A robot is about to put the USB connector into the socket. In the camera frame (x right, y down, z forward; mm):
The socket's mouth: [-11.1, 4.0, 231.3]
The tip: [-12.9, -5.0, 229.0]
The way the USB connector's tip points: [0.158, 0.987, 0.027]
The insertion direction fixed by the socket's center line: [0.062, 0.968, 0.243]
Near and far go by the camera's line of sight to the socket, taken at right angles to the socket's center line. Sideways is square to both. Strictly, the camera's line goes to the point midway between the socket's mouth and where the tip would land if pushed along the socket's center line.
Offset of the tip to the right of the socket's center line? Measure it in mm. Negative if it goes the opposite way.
-1.3
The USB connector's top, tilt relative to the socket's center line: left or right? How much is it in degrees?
5° left
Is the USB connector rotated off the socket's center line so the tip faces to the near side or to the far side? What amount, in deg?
13° to the near side
